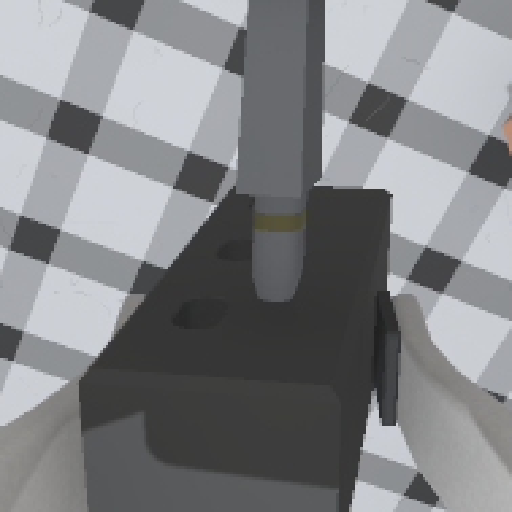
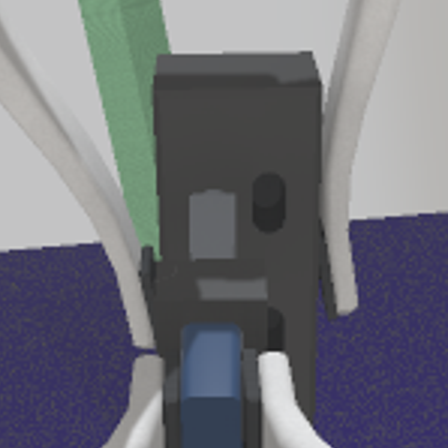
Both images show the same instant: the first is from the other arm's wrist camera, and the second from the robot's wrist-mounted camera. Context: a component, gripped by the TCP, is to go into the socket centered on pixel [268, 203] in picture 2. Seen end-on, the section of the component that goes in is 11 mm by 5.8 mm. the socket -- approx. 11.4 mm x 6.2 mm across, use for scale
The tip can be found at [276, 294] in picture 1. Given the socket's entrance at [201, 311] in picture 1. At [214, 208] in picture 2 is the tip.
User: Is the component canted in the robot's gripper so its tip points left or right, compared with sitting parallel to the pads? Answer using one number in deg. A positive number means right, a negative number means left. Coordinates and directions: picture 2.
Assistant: 1

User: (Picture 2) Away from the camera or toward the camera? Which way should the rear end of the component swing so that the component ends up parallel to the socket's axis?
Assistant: toward

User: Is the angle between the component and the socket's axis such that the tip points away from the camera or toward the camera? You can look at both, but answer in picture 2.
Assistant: toward

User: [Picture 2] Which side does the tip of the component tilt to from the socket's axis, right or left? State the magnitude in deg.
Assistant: right, 1 degree

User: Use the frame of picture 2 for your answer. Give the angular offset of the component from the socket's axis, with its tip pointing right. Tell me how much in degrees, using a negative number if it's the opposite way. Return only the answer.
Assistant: 1

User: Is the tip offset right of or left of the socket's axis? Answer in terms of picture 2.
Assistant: left

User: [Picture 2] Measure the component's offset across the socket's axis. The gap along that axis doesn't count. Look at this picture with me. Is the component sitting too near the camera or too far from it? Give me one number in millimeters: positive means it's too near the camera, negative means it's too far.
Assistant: +1 mm
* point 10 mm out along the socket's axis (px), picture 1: [199, 238]
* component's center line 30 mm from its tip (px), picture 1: [287, 49]
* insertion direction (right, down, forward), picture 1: [0.00, 0.91, 0.41]
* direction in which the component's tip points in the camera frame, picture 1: [-0.04, 0.96, 0.29]
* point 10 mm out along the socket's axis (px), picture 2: [271, 223]
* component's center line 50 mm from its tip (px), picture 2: [212, 368]
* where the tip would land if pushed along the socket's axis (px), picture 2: [214, 202]
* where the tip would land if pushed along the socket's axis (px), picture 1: [276, 318]
